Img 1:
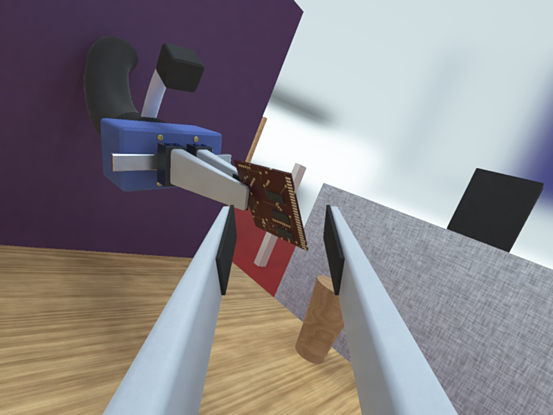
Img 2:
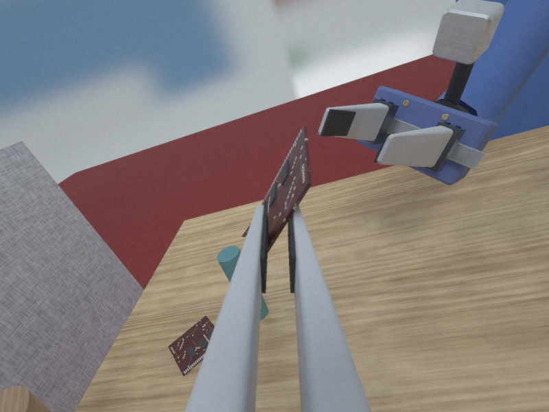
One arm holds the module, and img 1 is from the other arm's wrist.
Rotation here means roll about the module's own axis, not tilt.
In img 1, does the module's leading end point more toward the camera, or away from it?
toward
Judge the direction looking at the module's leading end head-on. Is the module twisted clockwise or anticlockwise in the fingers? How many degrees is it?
25 degrees anticlockwise
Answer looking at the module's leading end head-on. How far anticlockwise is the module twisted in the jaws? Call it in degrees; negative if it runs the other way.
25
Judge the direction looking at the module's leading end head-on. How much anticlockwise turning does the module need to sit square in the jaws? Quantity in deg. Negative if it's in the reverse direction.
-25
